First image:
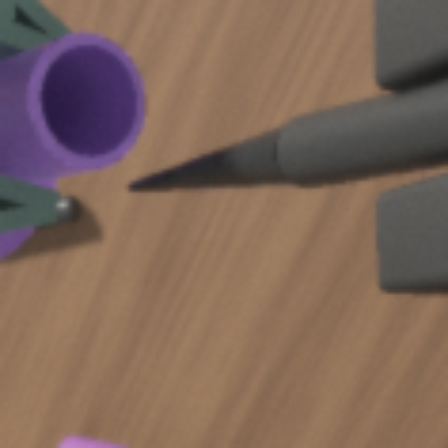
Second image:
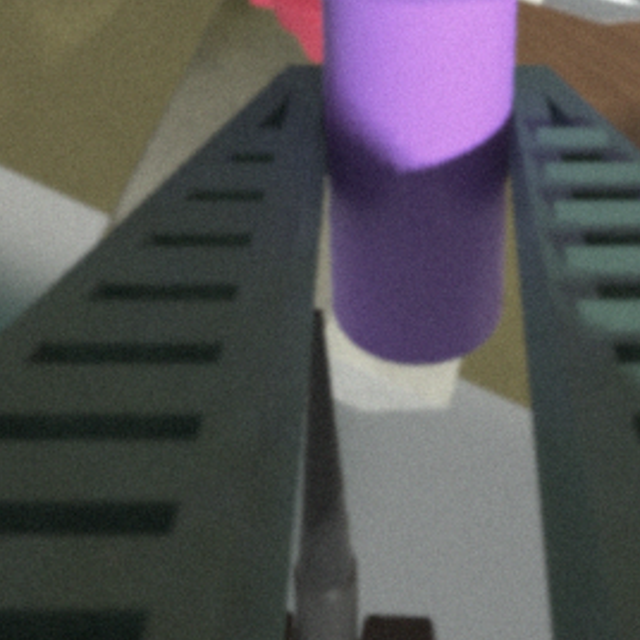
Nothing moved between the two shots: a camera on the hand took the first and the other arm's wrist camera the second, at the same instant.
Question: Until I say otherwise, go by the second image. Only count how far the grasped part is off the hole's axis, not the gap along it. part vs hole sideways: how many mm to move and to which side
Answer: 10.7 mm, right

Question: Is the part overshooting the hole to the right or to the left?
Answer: left

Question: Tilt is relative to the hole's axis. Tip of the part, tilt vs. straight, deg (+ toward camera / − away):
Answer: -3°

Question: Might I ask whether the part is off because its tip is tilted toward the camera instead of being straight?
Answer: No

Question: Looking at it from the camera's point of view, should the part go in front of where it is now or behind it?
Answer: front

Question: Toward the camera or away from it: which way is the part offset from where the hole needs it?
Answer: Away

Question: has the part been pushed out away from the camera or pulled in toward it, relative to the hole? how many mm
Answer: pushed out away from the camera, 5.2 mm
